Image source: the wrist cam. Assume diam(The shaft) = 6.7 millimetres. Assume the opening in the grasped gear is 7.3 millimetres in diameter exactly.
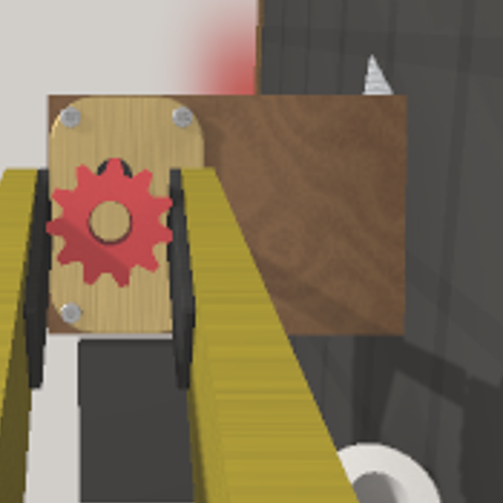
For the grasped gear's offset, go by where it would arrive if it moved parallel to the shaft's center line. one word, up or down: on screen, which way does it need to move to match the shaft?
up

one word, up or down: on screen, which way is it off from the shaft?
down

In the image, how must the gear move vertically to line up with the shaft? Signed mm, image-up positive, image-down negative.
+8 mm
